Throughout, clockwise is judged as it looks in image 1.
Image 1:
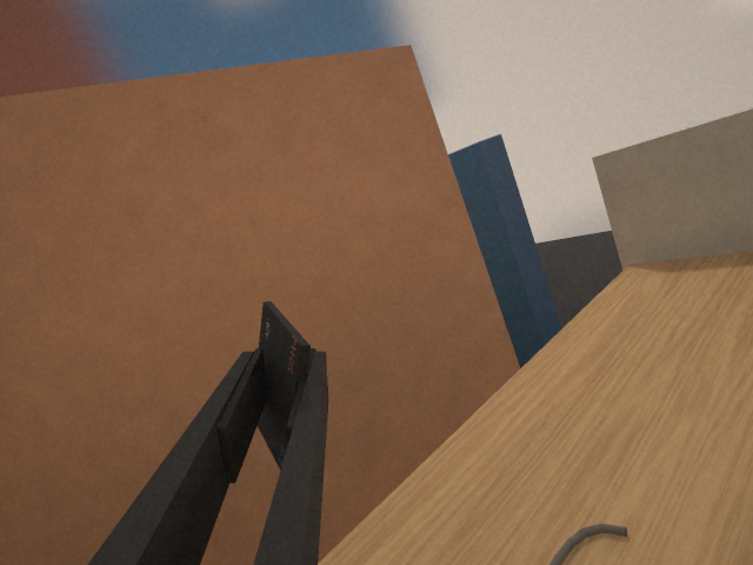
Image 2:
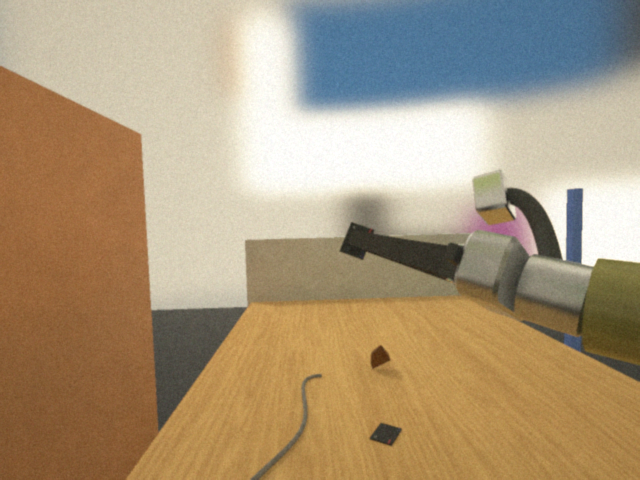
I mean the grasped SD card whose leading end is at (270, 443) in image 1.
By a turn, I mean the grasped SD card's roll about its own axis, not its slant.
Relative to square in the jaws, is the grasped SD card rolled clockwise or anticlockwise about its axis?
anticlockwise
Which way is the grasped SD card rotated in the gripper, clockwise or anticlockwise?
anticlockwise
